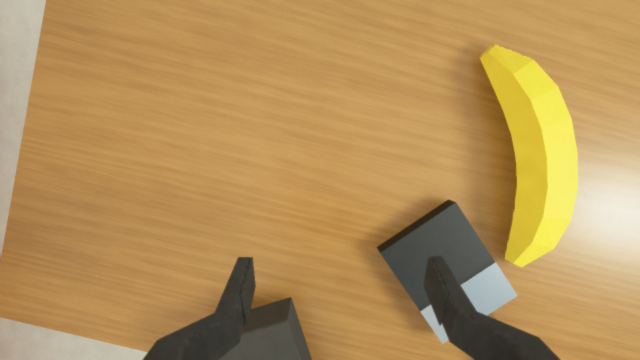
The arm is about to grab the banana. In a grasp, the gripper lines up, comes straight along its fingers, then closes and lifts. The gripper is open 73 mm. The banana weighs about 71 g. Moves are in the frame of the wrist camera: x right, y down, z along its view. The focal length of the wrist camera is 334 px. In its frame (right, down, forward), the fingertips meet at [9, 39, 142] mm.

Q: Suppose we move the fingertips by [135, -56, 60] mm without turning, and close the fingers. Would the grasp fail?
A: No.

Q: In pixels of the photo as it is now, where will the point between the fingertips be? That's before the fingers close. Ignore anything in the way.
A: [556, 152]
